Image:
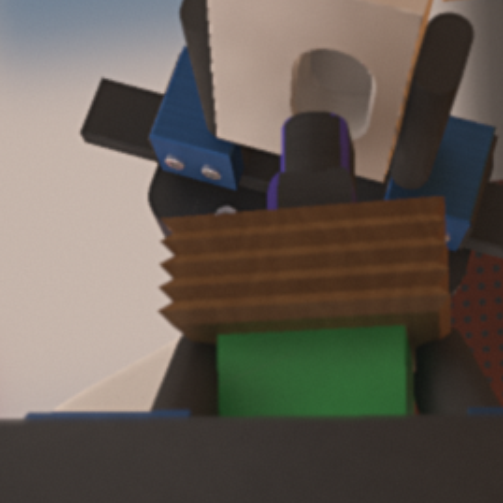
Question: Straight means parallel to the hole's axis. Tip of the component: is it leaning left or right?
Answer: Left.
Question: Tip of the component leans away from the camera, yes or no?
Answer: No
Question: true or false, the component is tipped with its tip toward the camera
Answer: true
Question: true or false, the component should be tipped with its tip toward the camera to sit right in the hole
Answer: false
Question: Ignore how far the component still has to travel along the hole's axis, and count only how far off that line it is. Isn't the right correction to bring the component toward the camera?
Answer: Yes
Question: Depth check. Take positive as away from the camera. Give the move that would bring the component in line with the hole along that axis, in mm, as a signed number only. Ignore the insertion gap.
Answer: -4.9
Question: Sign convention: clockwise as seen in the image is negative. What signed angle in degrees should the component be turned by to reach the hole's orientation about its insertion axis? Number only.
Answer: -11
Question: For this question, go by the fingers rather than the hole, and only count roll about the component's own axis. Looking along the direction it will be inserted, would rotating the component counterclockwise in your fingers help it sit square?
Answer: No
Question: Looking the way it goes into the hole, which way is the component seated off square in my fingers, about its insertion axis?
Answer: Counterclockwise
